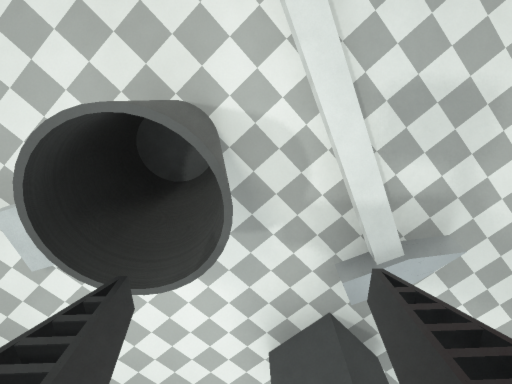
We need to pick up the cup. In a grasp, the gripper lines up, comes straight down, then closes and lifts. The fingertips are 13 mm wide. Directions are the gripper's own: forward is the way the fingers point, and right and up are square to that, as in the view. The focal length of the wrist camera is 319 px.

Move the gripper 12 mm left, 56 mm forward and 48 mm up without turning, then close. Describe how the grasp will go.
A finger hits the cup on the way in.
